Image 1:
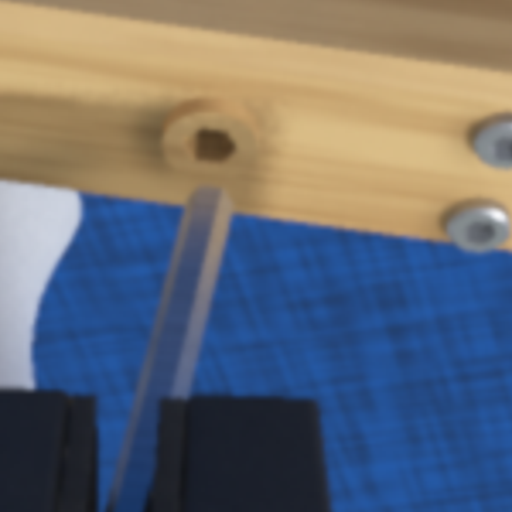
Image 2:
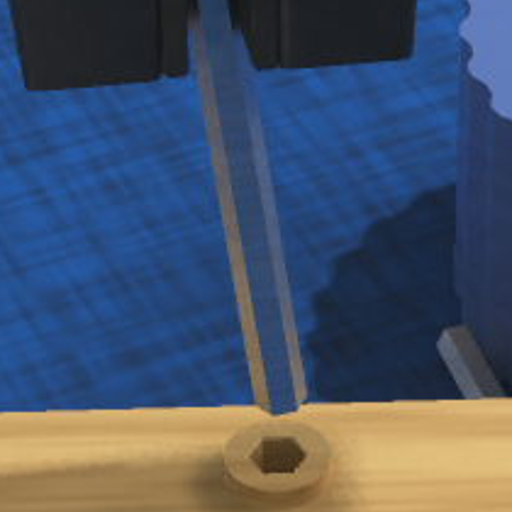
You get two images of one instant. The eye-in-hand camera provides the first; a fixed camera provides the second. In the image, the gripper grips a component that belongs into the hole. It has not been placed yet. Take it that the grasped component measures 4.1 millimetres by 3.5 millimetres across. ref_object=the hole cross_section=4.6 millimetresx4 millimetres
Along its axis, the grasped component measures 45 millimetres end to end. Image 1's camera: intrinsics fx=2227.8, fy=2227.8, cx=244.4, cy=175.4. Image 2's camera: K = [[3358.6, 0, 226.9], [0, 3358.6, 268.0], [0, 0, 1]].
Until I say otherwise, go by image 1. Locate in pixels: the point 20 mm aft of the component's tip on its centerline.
[169, 363]
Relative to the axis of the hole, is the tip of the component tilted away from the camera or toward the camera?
Away
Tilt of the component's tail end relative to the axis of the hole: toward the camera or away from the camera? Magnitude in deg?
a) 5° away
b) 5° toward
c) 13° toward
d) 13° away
b
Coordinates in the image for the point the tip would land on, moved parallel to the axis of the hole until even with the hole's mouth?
[214, 151]
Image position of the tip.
[210, 200]
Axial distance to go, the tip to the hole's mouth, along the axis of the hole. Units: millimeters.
6 mm
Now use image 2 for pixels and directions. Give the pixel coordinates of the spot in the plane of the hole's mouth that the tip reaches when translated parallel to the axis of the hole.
[283, 459]
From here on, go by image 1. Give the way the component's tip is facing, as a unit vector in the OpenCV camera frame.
[0.15, -0.63, 0.76]
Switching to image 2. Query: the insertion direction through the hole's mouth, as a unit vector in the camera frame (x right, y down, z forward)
[0.03, 0.78, 0.63]
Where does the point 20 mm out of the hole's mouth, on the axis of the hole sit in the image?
[272, 255]
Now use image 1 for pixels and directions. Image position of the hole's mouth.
[210, 146]
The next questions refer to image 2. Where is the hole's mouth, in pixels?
[277, 454]
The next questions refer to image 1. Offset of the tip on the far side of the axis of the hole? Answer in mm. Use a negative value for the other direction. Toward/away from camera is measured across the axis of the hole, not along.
1
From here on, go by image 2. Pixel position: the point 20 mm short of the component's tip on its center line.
[244, 186]
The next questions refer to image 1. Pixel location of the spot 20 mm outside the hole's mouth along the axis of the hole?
[196, 321]
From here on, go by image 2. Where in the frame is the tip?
[281, 403]
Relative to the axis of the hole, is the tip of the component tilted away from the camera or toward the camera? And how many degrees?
5° toward
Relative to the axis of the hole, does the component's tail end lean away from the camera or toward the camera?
Away
